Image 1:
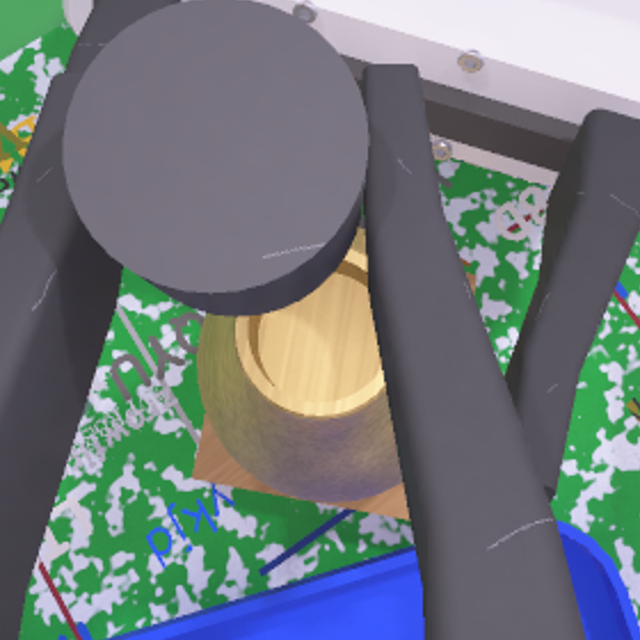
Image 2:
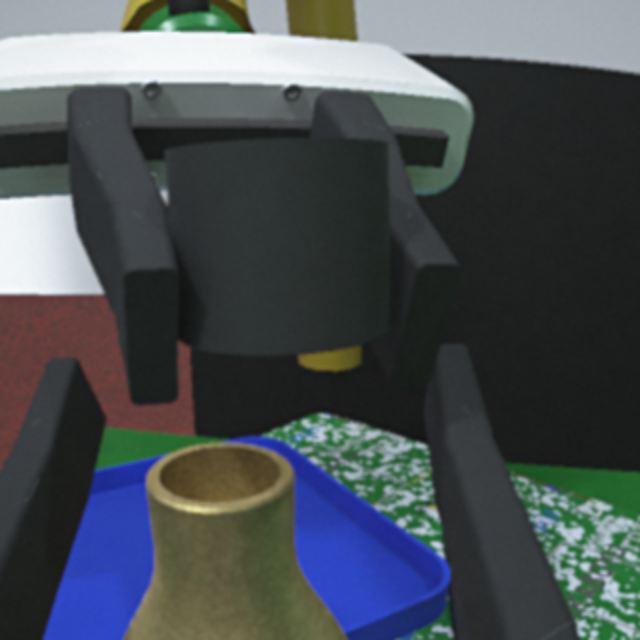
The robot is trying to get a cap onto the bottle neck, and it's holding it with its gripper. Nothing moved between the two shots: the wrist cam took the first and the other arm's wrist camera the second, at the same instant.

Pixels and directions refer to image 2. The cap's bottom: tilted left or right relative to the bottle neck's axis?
Right
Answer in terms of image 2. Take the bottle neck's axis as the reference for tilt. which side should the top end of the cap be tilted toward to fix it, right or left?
right
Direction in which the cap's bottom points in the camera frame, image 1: [0.00, 0.25, 0.97]
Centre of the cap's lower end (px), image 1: (240, 193)
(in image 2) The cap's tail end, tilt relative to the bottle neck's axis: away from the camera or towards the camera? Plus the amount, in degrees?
Away, 2.1 degrees
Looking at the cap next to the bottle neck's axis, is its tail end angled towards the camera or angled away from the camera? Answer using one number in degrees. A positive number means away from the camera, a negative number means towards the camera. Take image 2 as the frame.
2.1
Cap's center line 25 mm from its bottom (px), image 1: (219, 146)
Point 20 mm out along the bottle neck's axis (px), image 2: (214, 369)
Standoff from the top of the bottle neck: 3.03 cm
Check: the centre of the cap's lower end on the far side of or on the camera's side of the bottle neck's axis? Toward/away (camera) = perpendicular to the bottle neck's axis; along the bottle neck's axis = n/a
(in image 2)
Camera's side
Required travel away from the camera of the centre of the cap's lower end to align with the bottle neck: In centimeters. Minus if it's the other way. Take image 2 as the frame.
1.24
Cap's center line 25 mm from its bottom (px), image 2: (277, 163)
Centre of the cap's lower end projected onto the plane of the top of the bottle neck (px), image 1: (263, 239)
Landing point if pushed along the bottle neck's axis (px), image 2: (285, 503)
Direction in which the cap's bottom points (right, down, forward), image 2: [0.03, 0.95, 0.32]
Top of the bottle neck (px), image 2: (219, 472)
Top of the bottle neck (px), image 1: (320, 327)
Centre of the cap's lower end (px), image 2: (283, 328)
